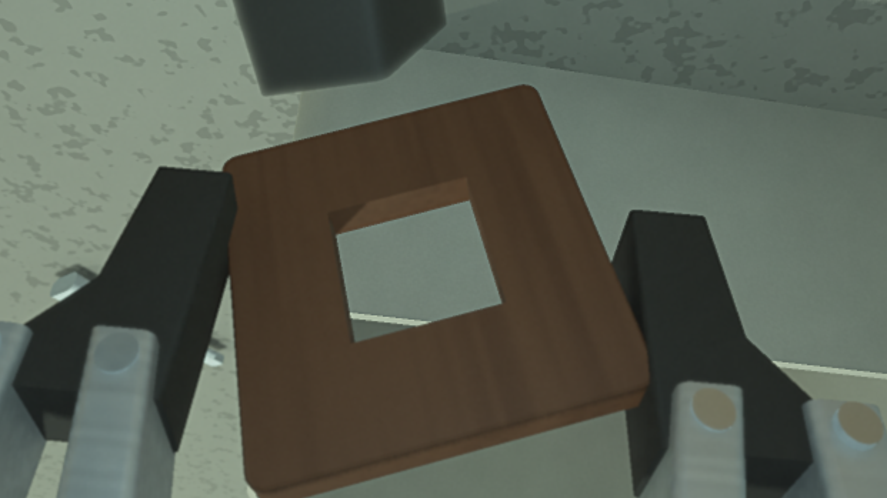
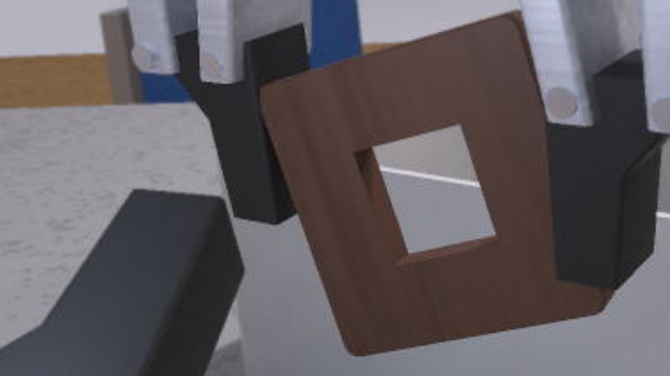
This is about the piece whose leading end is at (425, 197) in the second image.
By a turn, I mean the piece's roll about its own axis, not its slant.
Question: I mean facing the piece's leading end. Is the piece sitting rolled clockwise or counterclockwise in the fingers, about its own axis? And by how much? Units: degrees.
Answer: Counterclockwise, 17°
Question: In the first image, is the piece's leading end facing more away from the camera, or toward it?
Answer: Toward
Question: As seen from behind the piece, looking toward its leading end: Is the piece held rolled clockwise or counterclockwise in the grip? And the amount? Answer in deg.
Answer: Clockwise, 17°
